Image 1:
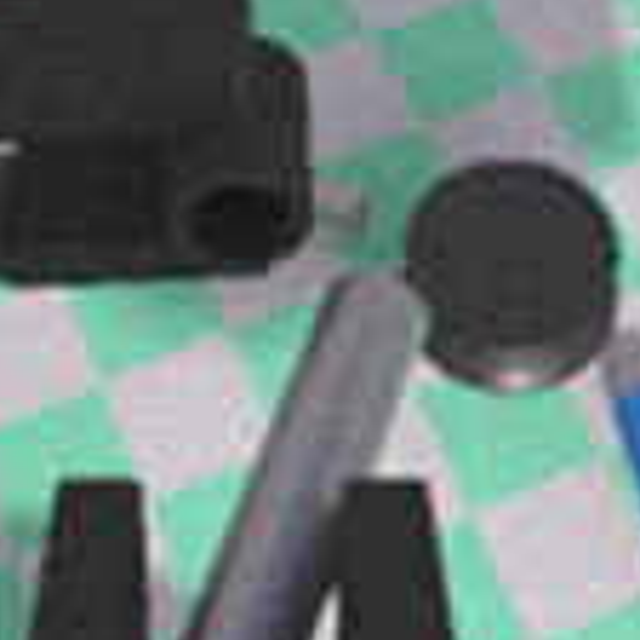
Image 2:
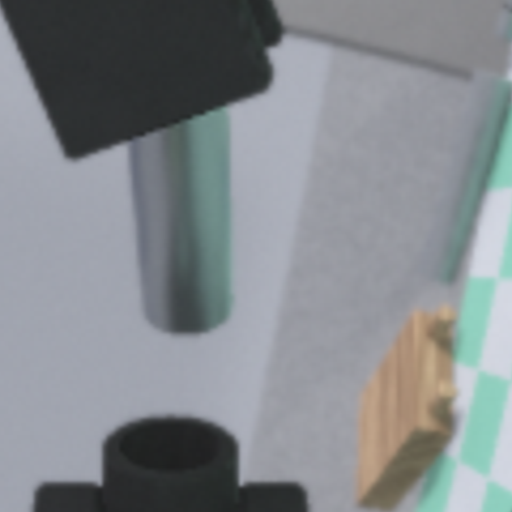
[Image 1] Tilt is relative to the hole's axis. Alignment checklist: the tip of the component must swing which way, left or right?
left
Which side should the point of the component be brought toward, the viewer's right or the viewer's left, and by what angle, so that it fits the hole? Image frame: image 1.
The viewer's left, 19°
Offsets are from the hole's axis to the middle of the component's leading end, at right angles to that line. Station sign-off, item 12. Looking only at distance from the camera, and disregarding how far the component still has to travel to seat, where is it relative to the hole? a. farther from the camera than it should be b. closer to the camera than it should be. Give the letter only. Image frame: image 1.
a
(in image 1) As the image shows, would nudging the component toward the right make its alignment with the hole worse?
Yes
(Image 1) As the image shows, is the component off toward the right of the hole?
Yes
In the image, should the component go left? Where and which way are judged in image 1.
Yes
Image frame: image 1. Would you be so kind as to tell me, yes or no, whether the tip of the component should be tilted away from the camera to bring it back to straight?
No
